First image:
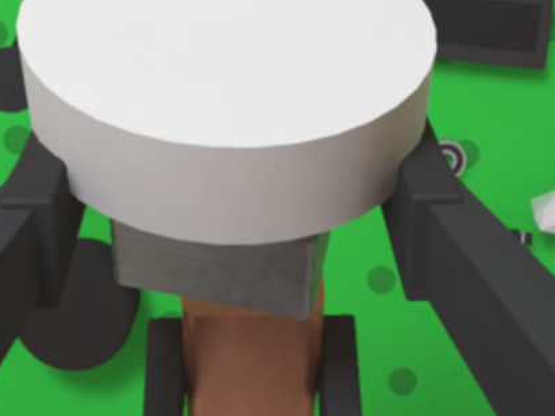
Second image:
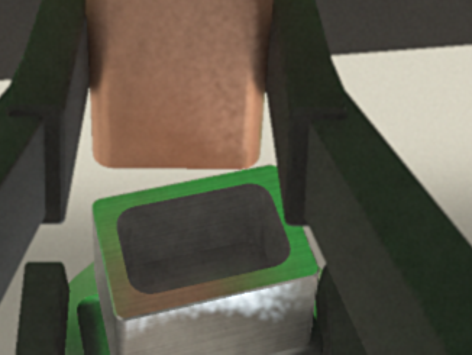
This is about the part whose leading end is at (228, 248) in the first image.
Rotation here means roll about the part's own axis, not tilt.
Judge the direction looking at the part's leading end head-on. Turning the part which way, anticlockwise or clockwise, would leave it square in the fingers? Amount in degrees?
14° clockwise

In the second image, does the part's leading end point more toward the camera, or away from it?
toward
